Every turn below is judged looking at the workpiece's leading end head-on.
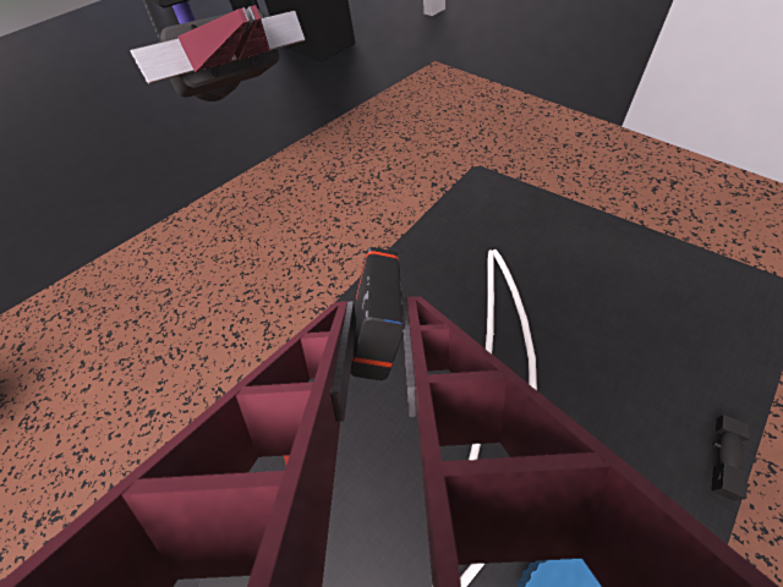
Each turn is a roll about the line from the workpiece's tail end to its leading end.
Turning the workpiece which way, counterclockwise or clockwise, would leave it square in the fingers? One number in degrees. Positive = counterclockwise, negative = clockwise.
-18
